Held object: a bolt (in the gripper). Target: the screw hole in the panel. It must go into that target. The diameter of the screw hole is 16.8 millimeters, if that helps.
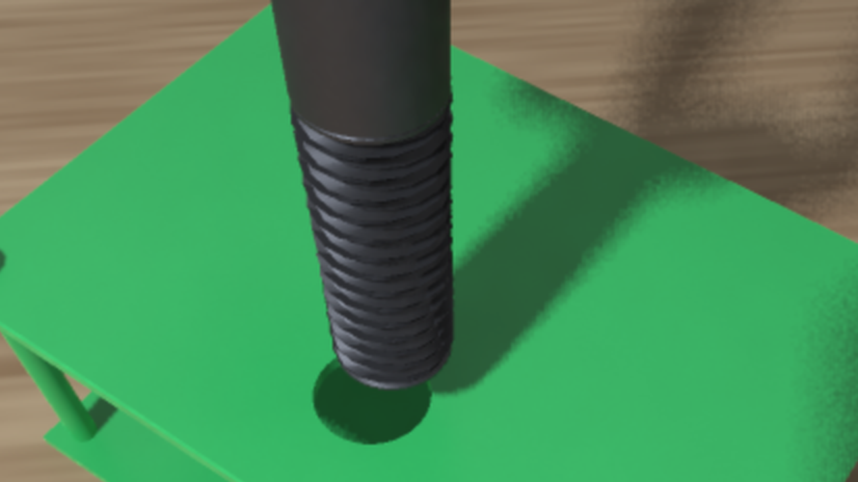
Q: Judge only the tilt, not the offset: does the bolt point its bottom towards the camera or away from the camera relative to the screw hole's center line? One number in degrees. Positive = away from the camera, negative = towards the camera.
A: -1

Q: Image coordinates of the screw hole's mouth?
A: (372, 394)

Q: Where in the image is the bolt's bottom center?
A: (393, 345)

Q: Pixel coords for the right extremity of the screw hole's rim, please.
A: (431, 388)

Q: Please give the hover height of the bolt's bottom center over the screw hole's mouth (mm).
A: 11 mm

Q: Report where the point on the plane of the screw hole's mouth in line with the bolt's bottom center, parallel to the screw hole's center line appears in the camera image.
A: (398, 394)

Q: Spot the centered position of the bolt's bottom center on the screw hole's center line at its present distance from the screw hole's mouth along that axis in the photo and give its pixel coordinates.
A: (365, 344)

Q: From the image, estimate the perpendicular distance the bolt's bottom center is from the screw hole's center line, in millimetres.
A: 4 mm
